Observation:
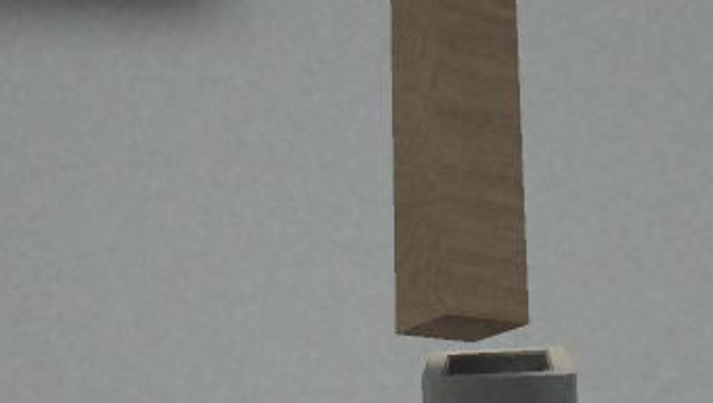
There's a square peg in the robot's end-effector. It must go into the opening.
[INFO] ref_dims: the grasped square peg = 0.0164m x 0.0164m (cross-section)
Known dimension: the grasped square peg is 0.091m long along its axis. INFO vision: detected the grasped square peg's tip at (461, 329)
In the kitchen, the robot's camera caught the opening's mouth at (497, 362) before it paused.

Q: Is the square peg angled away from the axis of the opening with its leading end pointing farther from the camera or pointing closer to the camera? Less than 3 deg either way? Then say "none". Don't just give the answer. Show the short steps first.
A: If it were straight, the square peg would be seen about 81° from end-on
It's seen about 103° from end-on
Its back end leans 103 - 81 = 22° farther from the camera, so its leading end points closer to the camera
Answer: closer
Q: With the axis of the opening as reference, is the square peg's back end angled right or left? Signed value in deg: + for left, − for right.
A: -1
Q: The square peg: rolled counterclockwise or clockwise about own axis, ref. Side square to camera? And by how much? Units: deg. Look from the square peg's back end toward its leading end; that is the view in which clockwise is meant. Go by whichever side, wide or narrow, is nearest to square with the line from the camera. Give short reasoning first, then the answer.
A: Across its leading end, its midline runs from (419, 324) to (500, 333)
Square to the camera, that would run from (413, 330) to (509, 327)
So it's rolled about 34° counterclockwise
Answer: 34 deg counterclockwise
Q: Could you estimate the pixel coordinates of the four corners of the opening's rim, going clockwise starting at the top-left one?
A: (450, 355), (544, 350), (551, 369), (445, 374)
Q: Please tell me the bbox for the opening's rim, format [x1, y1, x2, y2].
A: [445, 350, 551, 374]
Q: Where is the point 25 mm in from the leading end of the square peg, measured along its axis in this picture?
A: (457, 190)
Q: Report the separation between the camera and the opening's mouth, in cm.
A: 14.9 cm
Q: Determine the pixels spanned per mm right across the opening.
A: 5.9
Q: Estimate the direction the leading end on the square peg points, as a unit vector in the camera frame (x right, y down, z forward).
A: [0.01, 0.99, -0.16]
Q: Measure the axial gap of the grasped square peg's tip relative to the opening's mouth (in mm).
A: 5.9
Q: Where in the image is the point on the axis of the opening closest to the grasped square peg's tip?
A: (495, 328)
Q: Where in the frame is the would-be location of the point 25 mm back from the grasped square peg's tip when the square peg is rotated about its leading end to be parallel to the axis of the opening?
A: (452, 179)
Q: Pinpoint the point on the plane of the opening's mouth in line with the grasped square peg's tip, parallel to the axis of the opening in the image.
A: (462, 362)
